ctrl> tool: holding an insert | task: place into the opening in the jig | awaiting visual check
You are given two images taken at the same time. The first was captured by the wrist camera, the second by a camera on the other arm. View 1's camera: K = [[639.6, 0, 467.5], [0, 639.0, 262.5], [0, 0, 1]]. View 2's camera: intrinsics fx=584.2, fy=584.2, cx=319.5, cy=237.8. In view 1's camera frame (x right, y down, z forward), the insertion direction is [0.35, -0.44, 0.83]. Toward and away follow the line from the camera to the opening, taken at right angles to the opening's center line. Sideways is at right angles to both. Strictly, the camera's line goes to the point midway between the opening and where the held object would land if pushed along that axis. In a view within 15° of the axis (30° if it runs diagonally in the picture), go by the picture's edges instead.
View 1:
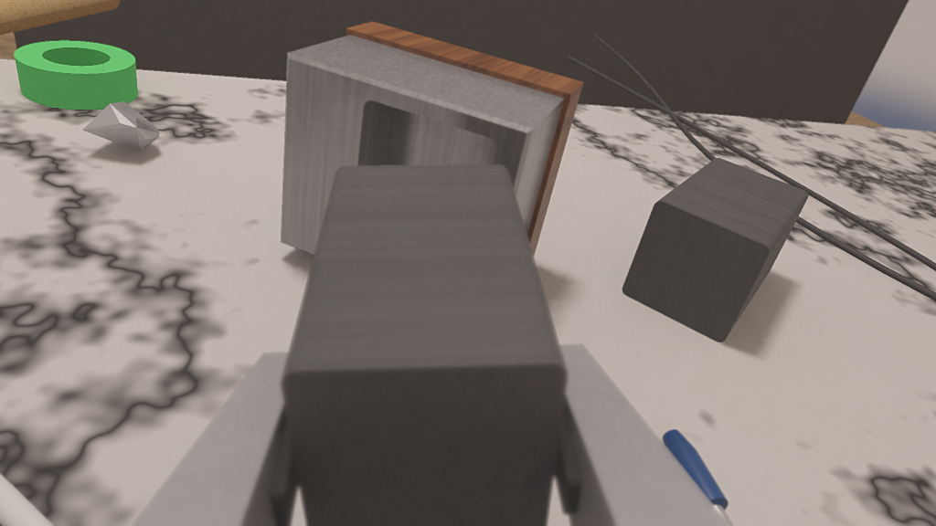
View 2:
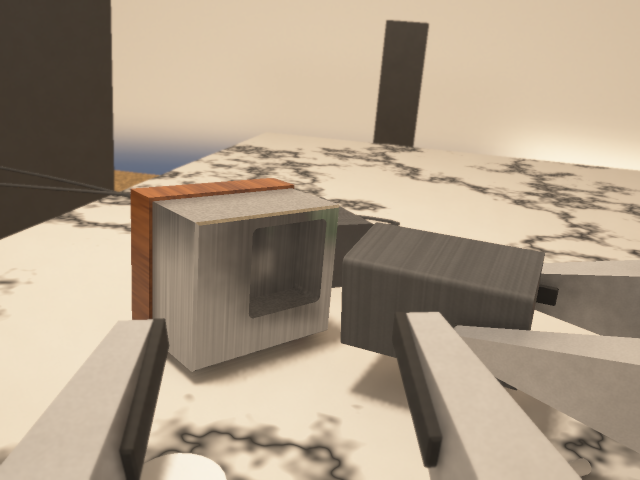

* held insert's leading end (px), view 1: (424, 240)
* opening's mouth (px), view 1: (419, 185)
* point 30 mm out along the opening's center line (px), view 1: (367, 227)
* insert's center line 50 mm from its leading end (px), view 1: (426, 387)
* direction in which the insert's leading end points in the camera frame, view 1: [-0.07, -0.53, 0.84]
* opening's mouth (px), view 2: (288, 267)
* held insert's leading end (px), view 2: (359, 281)
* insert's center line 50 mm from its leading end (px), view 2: (484, 308)
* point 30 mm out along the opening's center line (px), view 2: (336, 290)
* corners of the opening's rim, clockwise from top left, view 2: (253, 228), (326, 218), (319, 300), (248, 319)
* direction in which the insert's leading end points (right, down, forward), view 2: [-0.91, -0.18, 0.37]
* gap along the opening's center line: 28.6 mm
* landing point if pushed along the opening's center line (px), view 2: (314, 260)
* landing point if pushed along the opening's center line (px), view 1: (466, 198)

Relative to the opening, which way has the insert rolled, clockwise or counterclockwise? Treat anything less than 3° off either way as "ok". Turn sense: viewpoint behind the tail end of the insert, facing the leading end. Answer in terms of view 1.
counterclockwise

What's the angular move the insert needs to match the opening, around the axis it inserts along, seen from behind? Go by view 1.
10 degrees clockwise

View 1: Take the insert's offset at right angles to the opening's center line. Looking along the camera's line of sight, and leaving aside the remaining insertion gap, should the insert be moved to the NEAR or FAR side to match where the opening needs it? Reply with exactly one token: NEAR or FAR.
FAR

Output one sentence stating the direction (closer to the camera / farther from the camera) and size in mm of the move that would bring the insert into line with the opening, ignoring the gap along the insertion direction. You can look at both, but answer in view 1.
Move it 8.7 mm farther from the camera.

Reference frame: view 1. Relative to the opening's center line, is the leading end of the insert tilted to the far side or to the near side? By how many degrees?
far side, 15°

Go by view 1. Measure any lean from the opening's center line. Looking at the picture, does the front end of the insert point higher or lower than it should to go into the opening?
higher

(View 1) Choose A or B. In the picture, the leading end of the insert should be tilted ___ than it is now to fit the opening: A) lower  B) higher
A

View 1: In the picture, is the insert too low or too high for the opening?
It's too low in the picture.

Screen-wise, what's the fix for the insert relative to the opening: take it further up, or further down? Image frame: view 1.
Take it further up on the screen.

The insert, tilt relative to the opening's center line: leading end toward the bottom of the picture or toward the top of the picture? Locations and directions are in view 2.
down

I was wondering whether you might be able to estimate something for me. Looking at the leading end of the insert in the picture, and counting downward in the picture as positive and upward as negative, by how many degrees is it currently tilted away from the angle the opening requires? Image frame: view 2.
+12°

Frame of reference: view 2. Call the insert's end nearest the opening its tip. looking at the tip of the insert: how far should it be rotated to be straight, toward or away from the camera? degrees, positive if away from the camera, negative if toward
+22°
